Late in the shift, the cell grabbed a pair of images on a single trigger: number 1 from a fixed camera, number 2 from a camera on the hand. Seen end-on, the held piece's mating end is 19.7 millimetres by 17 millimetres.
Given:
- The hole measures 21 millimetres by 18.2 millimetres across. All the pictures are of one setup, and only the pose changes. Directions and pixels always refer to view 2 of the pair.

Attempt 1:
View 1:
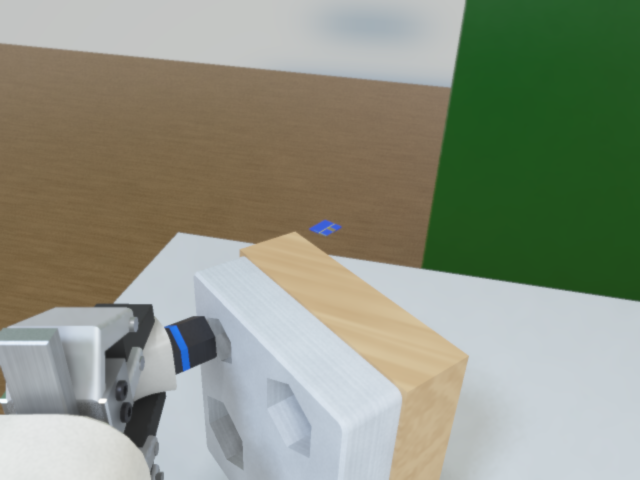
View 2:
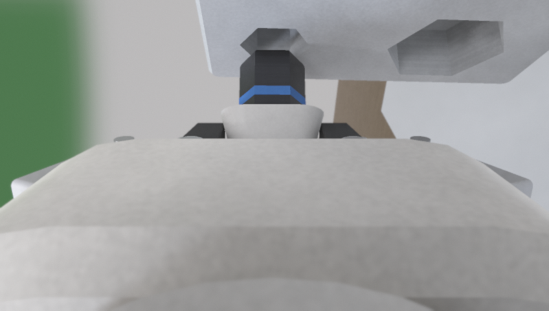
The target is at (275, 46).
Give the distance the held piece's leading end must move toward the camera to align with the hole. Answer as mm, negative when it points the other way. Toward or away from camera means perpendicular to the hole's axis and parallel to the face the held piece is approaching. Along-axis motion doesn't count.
4.8
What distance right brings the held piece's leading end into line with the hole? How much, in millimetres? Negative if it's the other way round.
0.8
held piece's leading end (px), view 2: (272, 64)

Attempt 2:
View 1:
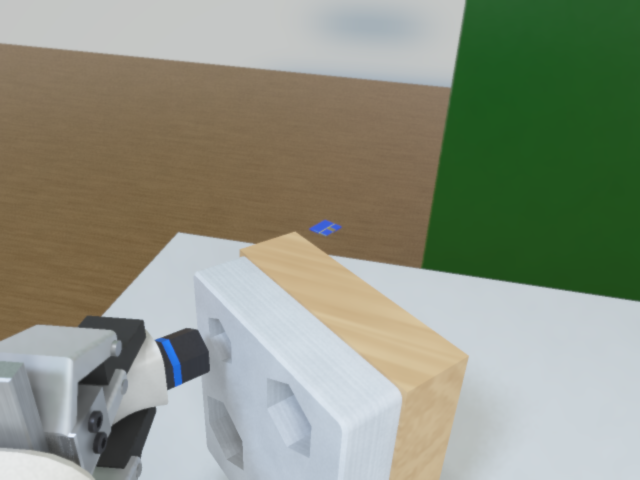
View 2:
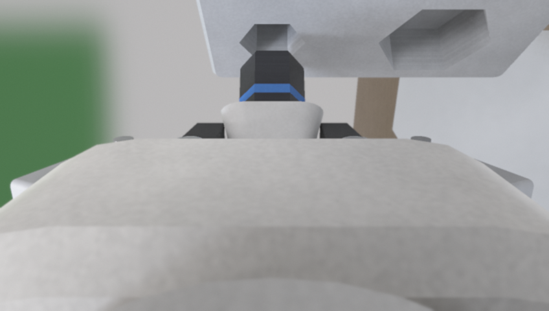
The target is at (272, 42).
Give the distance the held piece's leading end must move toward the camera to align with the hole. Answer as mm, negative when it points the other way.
0.0
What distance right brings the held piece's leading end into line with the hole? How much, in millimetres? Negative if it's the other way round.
0.0
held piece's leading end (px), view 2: (272, 66)

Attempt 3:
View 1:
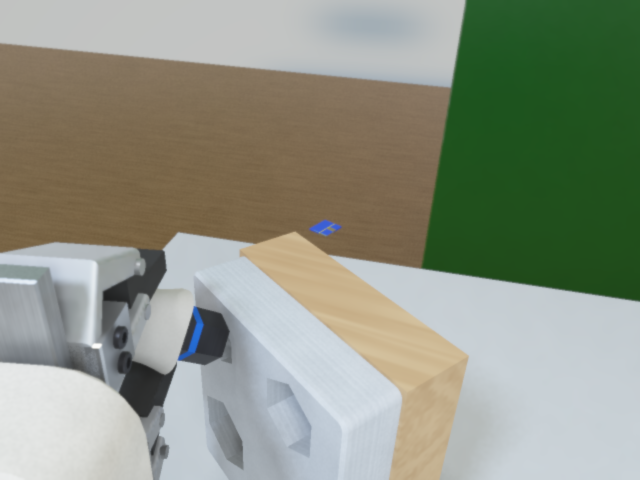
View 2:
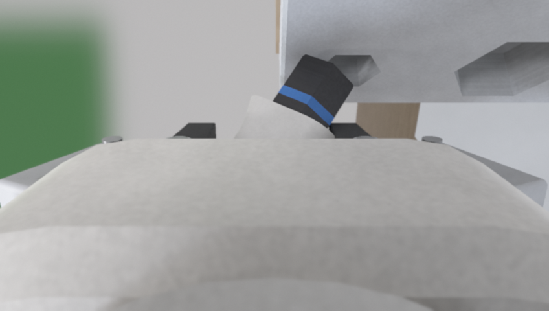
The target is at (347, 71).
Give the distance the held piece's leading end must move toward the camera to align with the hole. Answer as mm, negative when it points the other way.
-8.2
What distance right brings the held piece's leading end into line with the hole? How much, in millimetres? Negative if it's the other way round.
6.6
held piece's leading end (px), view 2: (326, 74)

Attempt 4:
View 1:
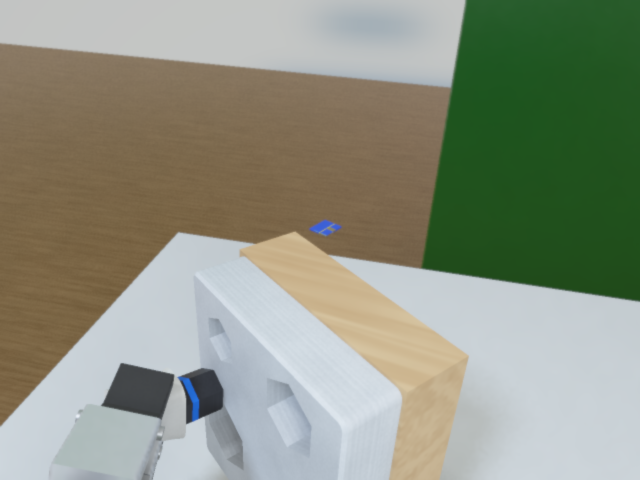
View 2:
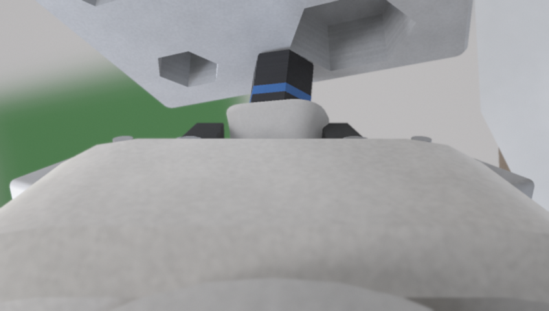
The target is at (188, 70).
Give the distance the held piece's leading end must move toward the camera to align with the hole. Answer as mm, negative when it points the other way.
-6.9
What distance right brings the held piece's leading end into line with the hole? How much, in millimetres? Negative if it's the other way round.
-29.6
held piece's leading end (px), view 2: (283, 66)

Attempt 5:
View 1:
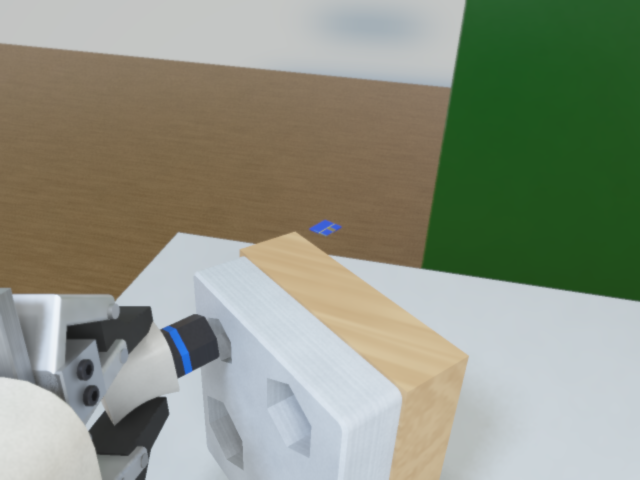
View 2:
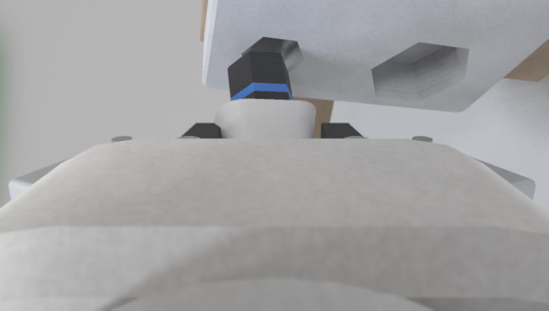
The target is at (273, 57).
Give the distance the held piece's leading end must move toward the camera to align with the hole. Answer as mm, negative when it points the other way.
-1.2
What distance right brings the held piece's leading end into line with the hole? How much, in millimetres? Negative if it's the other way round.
5.0
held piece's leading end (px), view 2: (258, 68)

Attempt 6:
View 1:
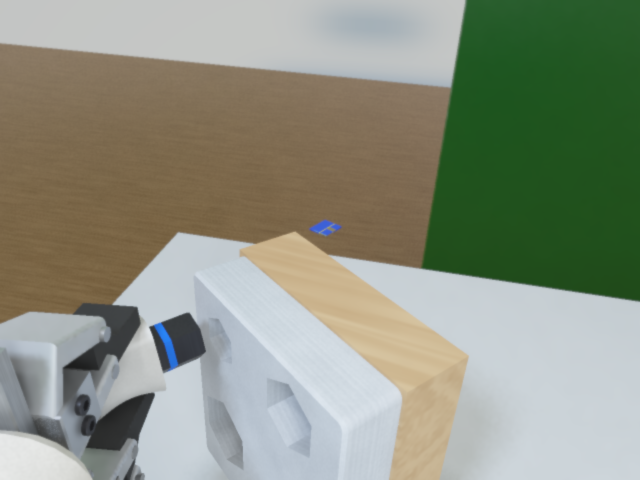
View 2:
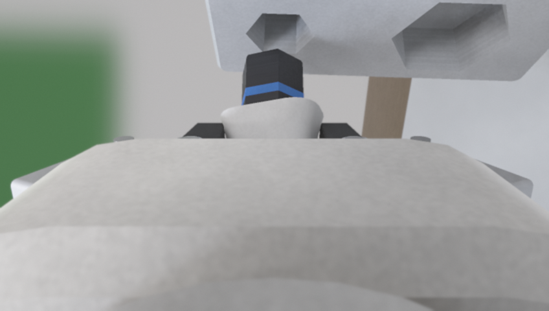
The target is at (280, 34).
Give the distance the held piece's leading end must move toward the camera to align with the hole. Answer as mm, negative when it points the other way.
5.9
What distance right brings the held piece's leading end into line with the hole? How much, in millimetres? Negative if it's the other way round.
2.1
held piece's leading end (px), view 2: (271, 66)
